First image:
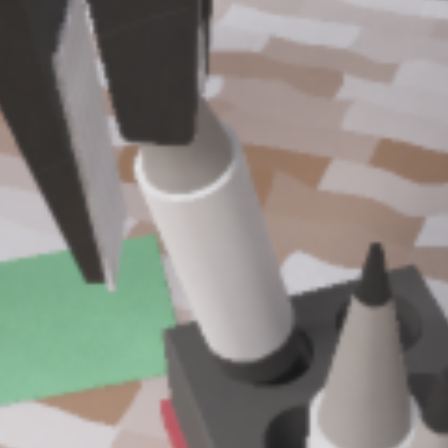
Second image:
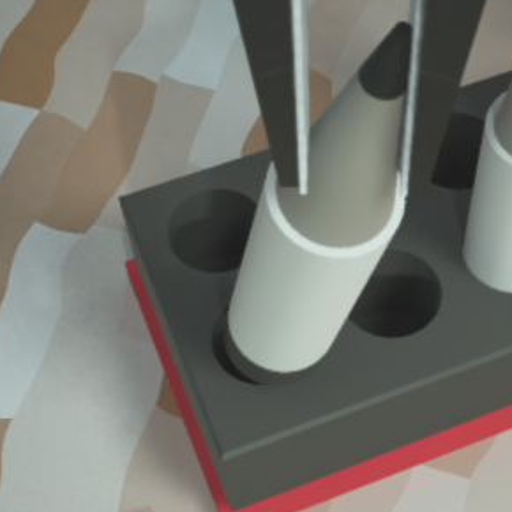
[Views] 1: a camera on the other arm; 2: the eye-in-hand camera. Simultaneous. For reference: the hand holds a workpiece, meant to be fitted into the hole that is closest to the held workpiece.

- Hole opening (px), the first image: (269, 352)
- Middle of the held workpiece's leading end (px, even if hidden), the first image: (258, 347)
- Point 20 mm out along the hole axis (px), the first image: (267, 287)
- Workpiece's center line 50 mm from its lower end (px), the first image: (204, 202)
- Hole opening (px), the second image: (263, 337)
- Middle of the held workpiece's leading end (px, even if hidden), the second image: (275, 337)
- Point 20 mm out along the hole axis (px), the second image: (258, 283)
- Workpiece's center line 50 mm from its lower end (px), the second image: (320, 229)
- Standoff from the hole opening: 4.2 mm
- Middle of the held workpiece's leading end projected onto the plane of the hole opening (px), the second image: (276, 348)
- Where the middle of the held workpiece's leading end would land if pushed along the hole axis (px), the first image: (258, 360)

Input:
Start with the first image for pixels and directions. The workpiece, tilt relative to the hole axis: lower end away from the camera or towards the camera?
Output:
Away

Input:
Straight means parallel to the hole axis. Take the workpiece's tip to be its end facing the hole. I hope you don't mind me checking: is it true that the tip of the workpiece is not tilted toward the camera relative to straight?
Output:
Yes

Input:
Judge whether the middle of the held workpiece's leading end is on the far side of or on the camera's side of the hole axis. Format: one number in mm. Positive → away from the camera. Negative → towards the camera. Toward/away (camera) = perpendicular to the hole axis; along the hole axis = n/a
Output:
-2.2

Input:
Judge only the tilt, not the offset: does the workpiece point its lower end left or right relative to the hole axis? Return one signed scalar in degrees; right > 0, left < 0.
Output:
10.2

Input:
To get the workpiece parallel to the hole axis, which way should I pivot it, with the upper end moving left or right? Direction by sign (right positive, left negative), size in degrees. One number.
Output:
10.2

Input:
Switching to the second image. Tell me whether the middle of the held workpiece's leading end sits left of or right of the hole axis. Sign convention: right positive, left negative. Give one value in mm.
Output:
2.1

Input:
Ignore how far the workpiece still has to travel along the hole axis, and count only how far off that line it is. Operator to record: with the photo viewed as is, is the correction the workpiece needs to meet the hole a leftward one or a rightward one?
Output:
Leftward

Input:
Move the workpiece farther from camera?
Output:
Yes

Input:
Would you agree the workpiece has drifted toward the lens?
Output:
Yes
